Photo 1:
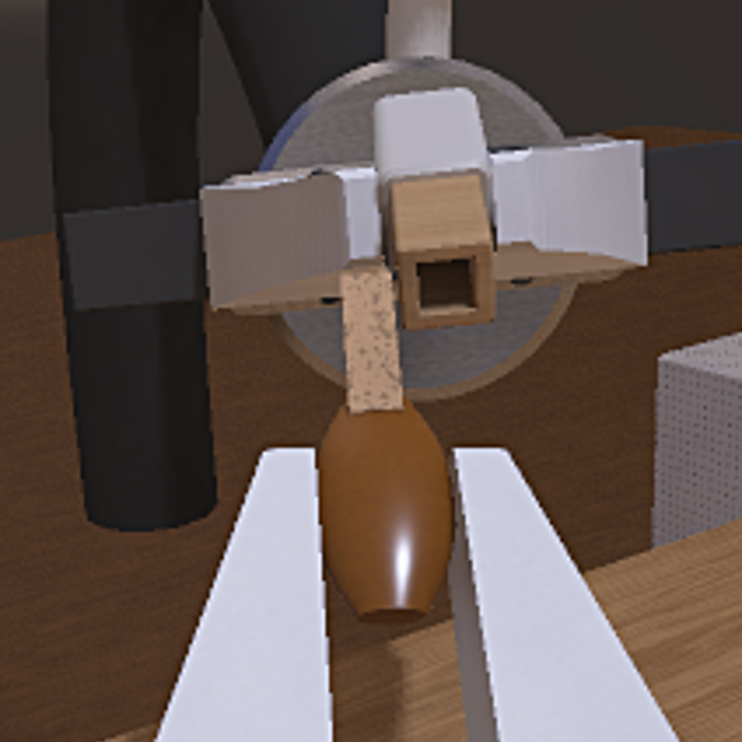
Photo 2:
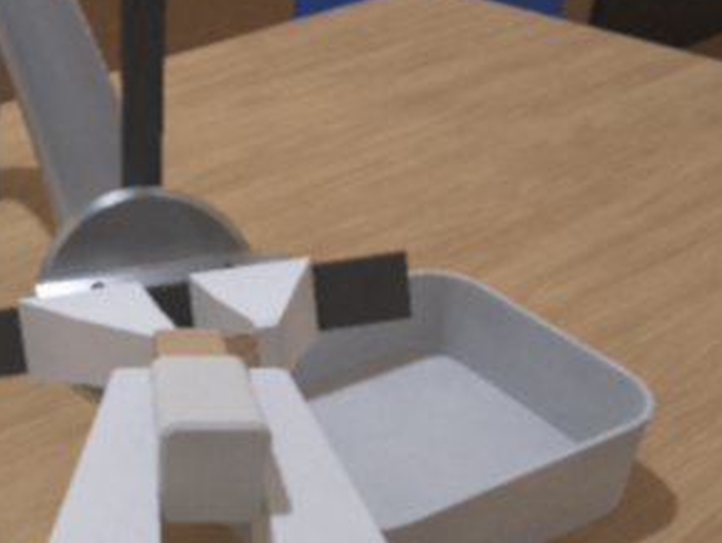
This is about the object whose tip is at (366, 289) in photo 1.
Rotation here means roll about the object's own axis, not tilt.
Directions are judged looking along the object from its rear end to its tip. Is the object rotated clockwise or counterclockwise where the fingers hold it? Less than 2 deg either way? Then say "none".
Counterclockwise
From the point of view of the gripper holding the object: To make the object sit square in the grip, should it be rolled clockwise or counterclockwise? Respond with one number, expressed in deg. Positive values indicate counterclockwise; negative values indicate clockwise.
-6
